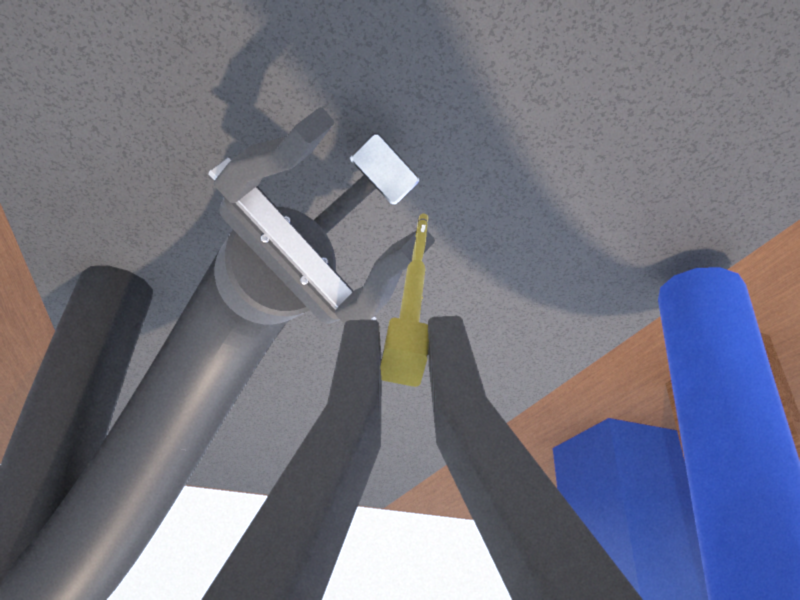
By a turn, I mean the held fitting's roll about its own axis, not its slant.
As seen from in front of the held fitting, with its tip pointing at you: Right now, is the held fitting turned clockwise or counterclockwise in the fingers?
counterclockwise

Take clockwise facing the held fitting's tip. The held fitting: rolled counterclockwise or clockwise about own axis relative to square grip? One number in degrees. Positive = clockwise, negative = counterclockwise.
-12

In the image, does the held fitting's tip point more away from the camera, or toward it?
away
